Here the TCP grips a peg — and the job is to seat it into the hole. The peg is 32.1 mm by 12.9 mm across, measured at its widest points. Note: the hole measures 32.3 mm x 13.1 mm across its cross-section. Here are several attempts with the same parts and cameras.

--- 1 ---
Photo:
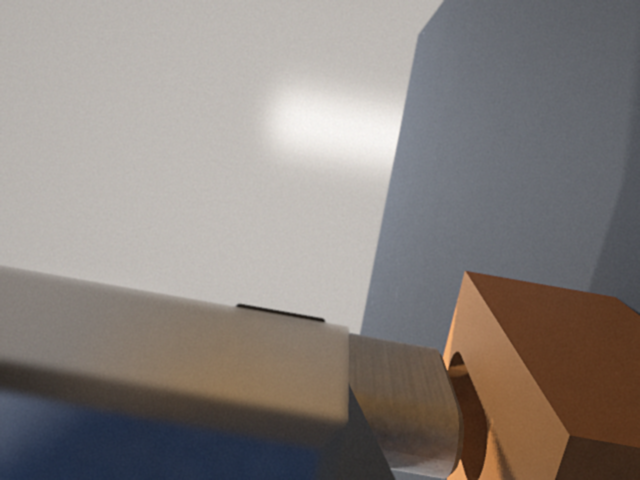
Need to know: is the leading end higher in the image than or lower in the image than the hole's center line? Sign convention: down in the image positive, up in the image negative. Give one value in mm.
0.0

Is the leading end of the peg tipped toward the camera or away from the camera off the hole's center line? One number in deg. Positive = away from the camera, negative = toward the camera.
0.0

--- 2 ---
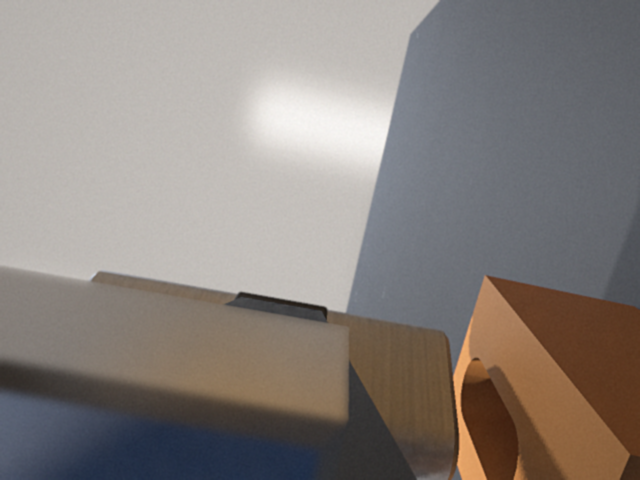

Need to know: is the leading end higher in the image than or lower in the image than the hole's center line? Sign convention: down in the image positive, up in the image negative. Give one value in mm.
-1.5

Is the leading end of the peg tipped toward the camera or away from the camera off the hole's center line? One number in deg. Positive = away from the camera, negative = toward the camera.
-2.8

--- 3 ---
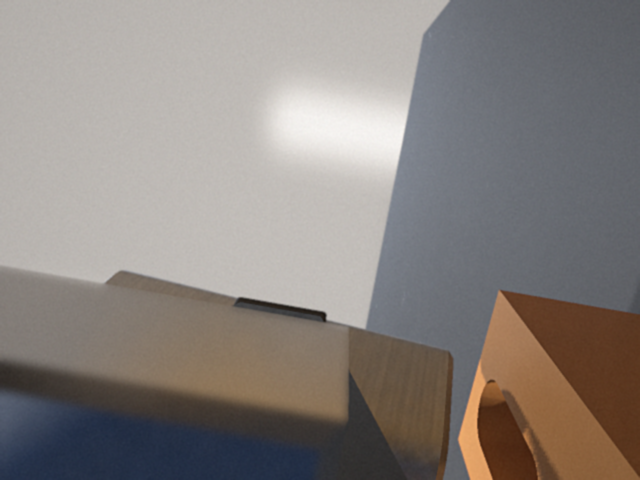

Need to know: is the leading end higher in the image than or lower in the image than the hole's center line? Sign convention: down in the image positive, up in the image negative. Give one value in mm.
-2.9

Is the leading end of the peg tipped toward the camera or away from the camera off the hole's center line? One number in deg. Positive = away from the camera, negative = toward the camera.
-8.2

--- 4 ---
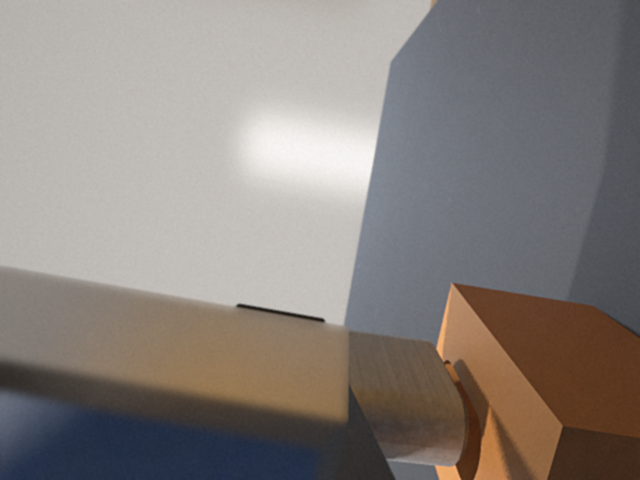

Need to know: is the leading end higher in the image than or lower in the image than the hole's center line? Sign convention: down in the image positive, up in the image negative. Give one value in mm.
-3.0

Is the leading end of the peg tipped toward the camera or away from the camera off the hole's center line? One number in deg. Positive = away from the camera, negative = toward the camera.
2.9

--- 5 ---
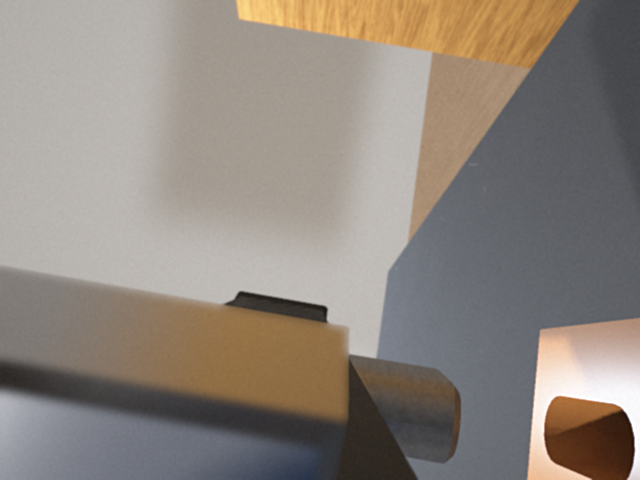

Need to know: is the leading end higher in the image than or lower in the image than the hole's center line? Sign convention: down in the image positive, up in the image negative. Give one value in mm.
0.0

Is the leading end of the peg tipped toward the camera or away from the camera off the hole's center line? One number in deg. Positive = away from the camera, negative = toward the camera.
-5.5

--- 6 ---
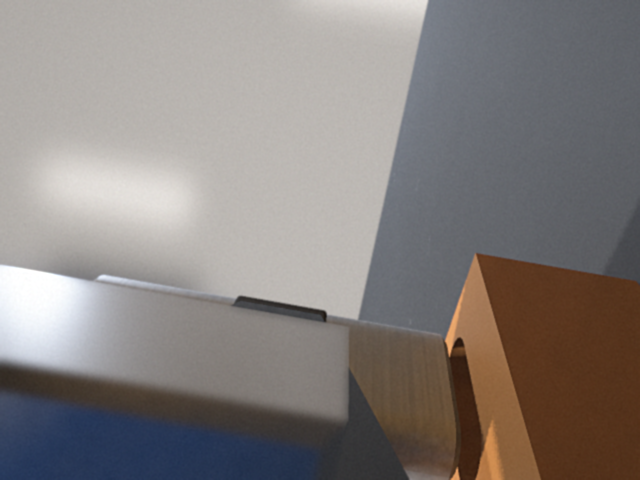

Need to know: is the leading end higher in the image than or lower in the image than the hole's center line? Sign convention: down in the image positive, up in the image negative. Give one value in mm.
0.0

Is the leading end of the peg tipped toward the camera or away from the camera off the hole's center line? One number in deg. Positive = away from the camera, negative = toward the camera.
0.1

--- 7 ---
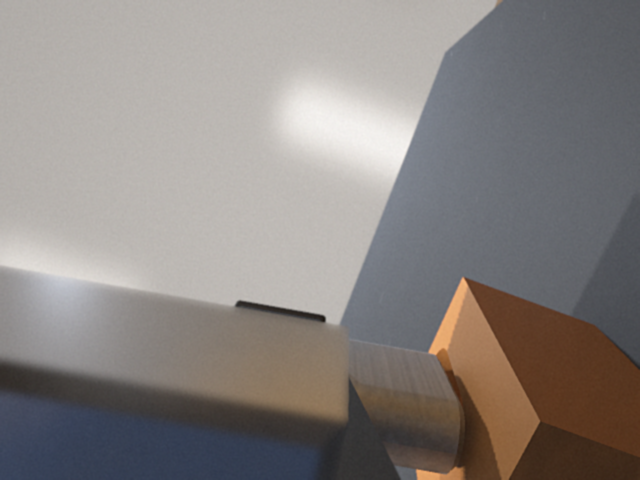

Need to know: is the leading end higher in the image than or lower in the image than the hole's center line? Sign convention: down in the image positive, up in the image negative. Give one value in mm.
1.3

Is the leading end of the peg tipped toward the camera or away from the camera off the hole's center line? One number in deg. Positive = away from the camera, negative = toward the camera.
-3.3

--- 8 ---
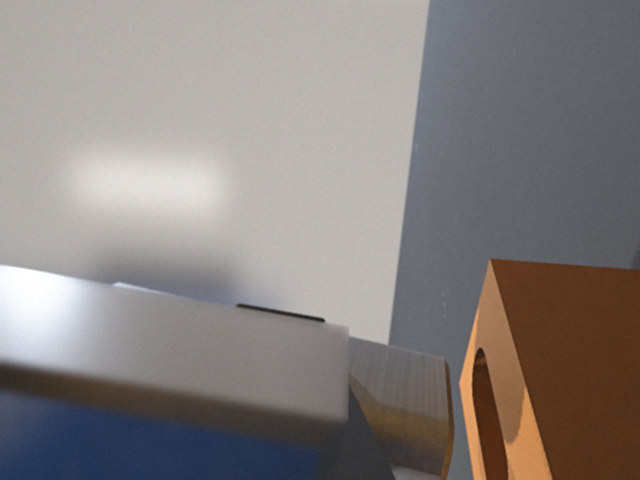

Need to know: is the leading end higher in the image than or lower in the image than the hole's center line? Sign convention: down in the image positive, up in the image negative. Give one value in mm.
0.0

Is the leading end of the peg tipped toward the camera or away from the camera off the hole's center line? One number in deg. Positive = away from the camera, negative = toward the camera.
-1.7
